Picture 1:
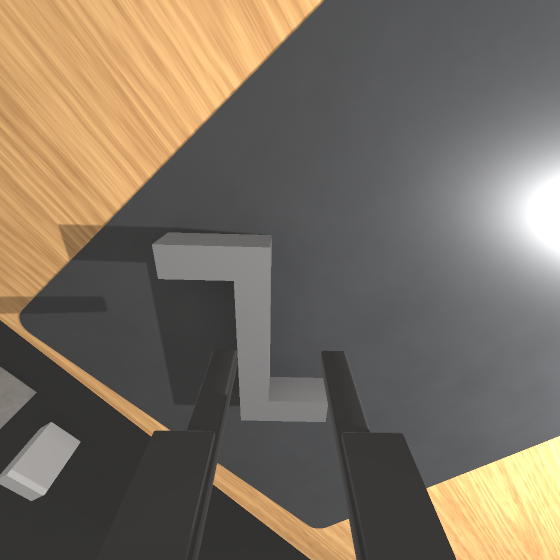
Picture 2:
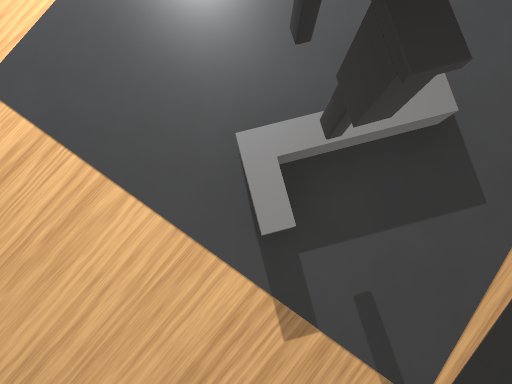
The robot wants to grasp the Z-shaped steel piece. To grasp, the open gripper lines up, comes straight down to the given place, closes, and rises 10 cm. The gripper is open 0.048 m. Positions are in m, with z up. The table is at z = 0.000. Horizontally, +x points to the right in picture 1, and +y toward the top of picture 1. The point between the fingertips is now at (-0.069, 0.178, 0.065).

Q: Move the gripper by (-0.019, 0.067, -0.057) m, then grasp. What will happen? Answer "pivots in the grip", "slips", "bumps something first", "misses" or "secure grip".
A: misses
